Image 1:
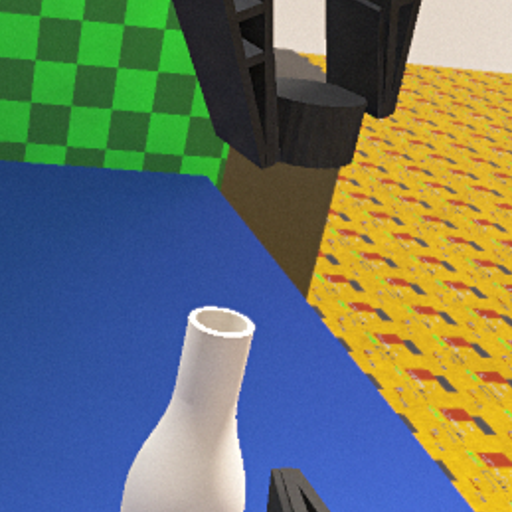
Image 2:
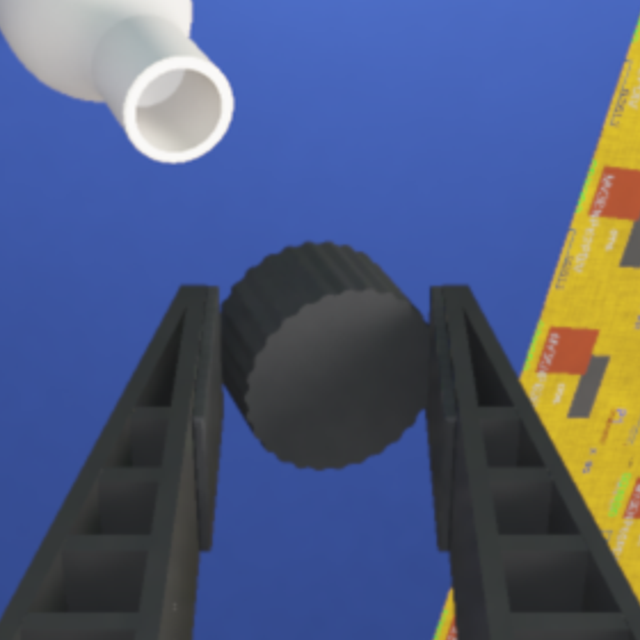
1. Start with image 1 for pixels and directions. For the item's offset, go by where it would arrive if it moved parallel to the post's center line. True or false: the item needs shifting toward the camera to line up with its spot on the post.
False
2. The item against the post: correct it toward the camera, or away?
away
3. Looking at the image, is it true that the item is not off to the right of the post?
No
